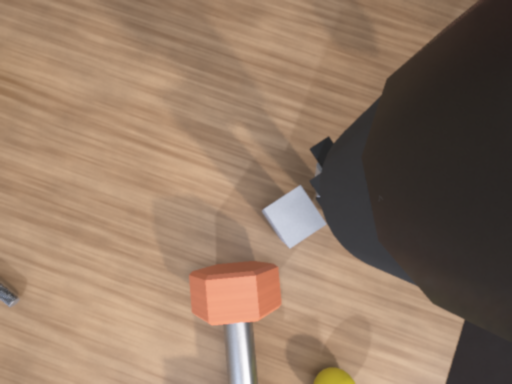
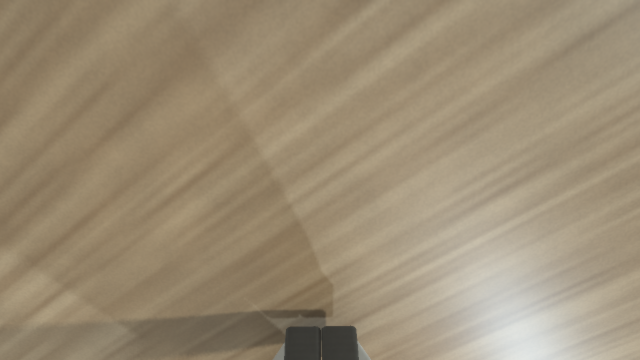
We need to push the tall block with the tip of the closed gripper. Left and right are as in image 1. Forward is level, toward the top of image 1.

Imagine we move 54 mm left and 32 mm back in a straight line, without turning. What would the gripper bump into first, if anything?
The tall block
